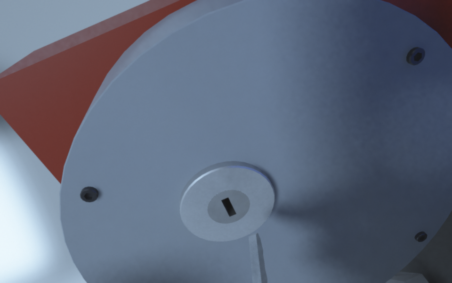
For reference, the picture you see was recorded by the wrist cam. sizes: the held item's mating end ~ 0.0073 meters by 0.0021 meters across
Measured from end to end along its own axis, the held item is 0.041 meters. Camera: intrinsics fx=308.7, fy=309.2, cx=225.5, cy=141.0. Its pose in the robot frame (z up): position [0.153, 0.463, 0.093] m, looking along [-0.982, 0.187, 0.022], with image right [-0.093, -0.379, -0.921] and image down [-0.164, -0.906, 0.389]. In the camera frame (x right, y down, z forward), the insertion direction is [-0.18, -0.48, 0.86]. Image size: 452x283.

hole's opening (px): (228, 207)
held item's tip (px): (255, 236)
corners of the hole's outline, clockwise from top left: (221, 200), (228, 197), (236, 213), (229, 216)
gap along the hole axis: 11 mm
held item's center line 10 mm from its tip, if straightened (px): (266, 266)
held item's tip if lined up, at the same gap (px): (236, 234)
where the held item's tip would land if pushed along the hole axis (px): (245, 209)
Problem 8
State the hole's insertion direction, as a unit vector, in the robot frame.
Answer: [-0.74, 0.67, 0.00]
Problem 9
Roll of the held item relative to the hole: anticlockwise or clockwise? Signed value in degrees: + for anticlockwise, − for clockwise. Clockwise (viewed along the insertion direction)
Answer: 0
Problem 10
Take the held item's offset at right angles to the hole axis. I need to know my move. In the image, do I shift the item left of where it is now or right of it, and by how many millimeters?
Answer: Left of it, 5 mm
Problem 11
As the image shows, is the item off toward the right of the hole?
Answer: Yes
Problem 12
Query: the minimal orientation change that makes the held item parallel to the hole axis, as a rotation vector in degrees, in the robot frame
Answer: [6, 7, -5]
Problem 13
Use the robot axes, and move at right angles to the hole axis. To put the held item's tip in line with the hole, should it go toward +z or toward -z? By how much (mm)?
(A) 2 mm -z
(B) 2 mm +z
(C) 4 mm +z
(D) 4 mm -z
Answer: C
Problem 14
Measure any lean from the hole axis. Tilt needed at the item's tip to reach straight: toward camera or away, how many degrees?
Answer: Toward, 4°
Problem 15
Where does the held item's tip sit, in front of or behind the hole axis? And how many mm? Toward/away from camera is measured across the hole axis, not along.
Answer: behind, 3 mm
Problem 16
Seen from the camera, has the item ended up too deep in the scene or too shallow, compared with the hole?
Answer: Too deep
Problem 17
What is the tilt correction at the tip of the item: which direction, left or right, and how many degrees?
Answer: Left, 10°
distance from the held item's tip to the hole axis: 6 mm
